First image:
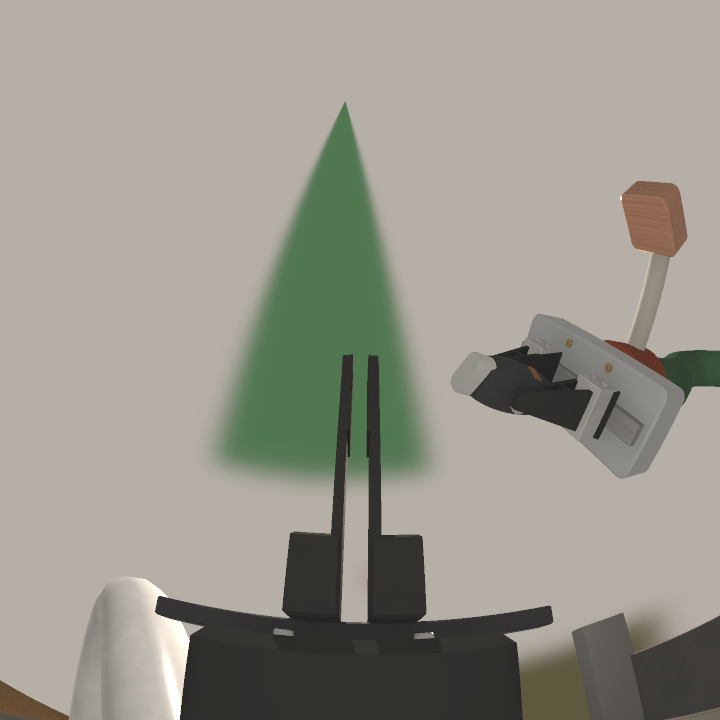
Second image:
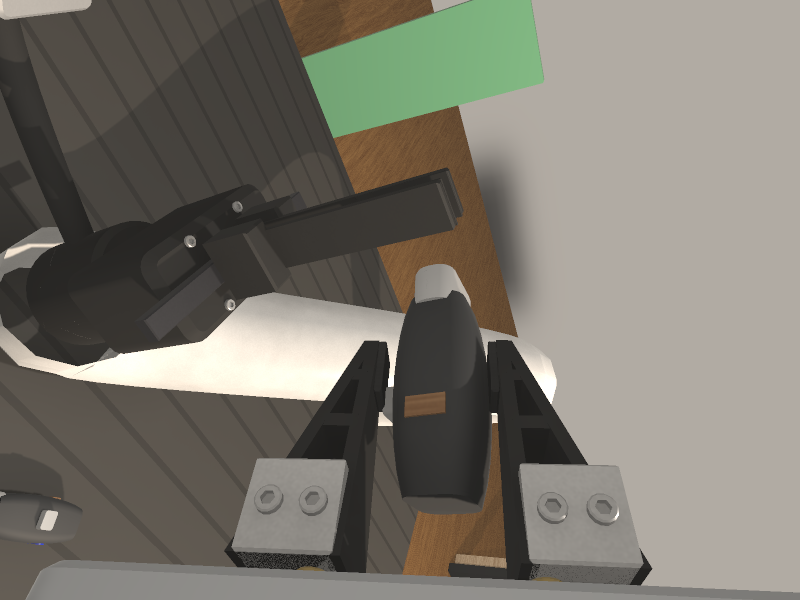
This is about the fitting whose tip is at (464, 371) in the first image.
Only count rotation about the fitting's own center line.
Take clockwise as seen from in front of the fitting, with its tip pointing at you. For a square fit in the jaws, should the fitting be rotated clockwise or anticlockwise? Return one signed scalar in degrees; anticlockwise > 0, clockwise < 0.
+17
